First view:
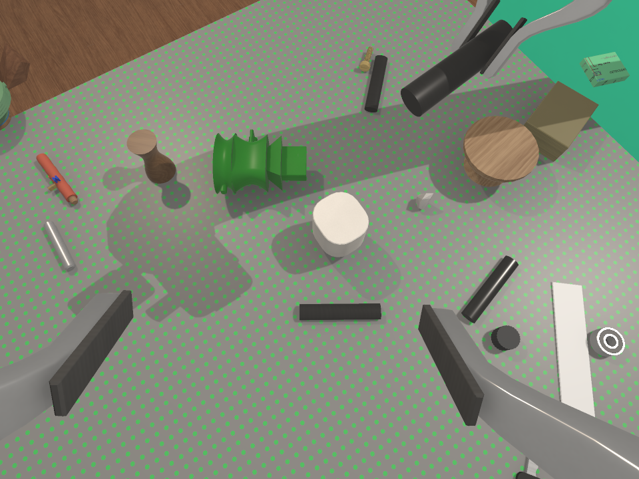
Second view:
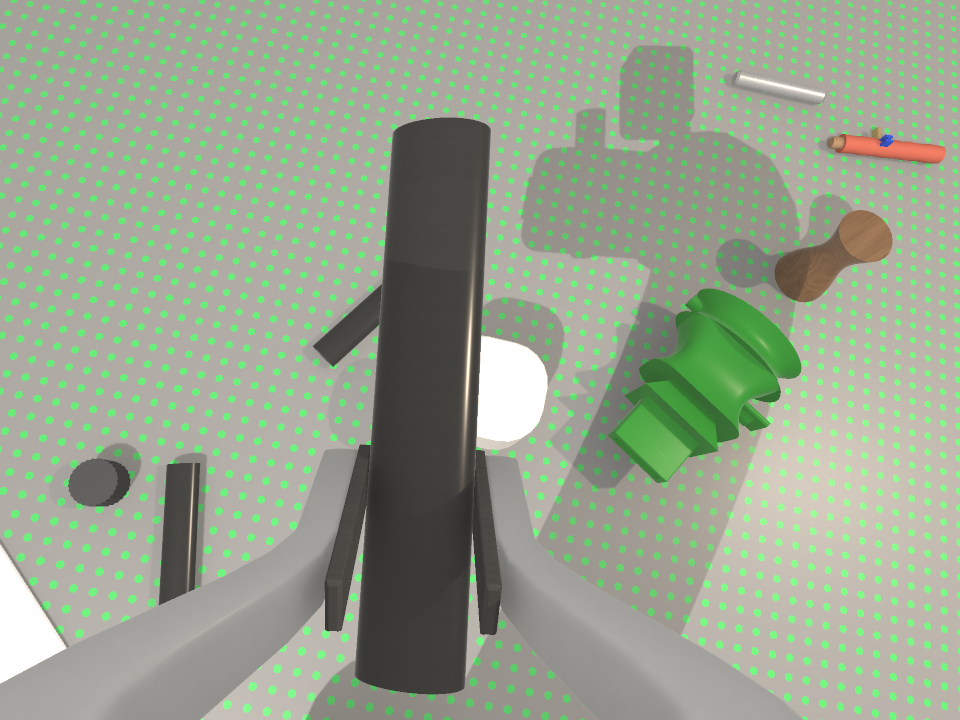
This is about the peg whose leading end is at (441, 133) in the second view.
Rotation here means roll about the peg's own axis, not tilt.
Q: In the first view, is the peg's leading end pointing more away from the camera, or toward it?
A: Toward
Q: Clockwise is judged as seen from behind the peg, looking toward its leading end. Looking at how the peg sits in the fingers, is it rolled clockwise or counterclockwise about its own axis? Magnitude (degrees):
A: 22° counterclockwise
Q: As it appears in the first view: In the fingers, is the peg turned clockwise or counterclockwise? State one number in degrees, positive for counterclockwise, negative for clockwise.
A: -22
